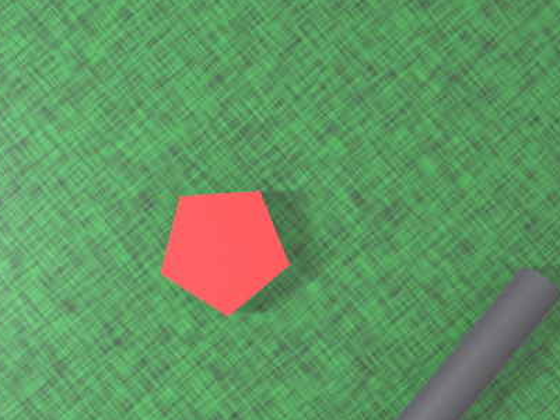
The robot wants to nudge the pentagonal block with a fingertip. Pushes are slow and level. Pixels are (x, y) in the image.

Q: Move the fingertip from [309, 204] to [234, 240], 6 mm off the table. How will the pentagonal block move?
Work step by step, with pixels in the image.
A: In the image, it goes mostly left.
The center of mass is at [222, 248].
The push's line passes through the center of mass.
Pushing left, through the center of mass, slides it with almost no turn.
Answer: It slides along with almost no turn.
